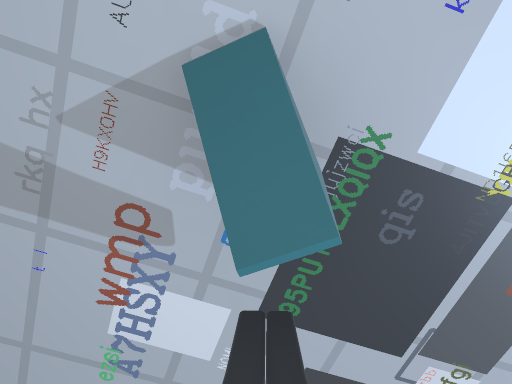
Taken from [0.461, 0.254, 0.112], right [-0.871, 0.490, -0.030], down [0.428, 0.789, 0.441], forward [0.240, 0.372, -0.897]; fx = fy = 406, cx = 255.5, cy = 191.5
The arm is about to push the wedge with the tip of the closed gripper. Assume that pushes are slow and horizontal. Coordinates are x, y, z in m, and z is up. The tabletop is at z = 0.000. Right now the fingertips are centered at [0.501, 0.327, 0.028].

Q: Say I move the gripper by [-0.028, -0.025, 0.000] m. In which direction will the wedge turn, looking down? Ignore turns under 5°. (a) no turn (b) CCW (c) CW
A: b
